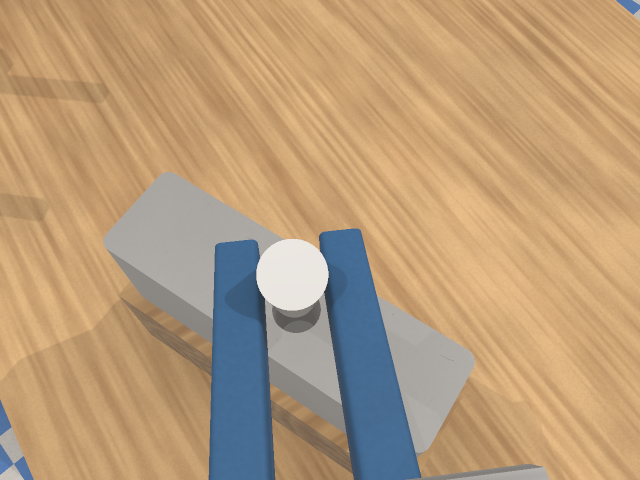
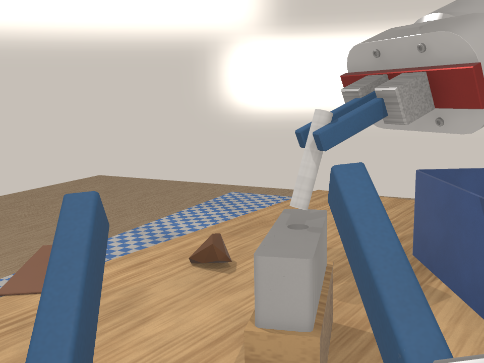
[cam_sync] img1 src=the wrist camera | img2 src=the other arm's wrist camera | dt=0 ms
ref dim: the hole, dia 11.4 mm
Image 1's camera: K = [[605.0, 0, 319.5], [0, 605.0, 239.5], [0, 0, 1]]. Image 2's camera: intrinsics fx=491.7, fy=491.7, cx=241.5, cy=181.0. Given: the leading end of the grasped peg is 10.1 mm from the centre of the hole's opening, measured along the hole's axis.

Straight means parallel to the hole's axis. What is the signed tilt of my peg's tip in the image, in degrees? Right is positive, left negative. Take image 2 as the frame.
-15°
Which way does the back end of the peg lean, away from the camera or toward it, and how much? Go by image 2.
Away from the camera, 10 degrees.
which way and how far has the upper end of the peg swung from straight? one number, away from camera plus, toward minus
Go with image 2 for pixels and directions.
+10°
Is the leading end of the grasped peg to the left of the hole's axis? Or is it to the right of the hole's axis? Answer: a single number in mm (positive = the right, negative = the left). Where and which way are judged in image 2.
0
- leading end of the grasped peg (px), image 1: (294, 295)
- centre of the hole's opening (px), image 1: (296, 309)
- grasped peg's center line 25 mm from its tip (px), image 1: (293, 287)
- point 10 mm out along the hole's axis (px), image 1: (294, 294)
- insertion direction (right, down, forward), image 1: [0.00, 0.44, 0.90]
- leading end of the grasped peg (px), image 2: (298, 207)
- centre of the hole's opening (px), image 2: (298, 226)
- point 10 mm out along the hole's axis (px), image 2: (297, 208)
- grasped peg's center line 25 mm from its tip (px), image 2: (310, 161)
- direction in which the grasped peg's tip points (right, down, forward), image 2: [-0.25, 0.97, 0.03]
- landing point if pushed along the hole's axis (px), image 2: (298, 226)
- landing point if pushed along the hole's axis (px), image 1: (296, 310)
